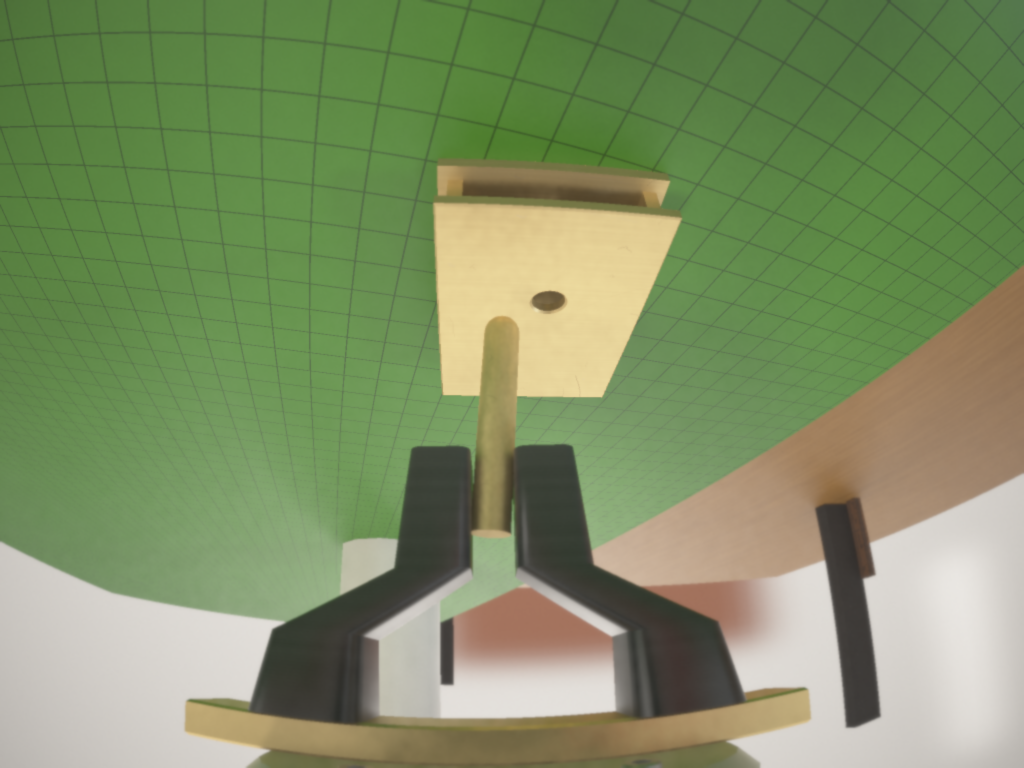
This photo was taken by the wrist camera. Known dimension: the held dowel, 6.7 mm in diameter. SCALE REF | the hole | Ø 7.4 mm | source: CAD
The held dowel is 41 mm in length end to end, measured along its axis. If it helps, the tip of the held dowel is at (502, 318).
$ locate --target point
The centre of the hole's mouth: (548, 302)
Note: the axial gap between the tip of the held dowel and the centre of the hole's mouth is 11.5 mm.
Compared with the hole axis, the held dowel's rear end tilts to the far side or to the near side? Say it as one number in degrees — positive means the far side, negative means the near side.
2.2

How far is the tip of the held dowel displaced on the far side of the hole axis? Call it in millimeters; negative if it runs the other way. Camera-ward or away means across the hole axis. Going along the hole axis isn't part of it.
-10.5

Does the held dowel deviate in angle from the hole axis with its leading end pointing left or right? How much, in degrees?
Right, 4.0°

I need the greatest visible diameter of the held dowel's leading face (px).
16 px

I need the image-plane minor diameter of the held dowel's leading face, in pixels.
9 px

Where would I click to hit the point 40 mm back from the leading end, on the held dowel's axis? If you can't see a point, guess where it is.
(491, 525)

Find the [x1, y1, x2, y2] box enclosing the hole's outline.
[531, 292, 565, 312]

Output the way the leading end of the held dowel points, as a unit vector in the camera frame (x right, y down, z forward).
[0.04, -0.89, 0.46]

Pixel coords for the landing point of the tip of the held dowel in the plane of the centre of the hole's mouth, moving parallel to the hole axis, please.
(501, 273)
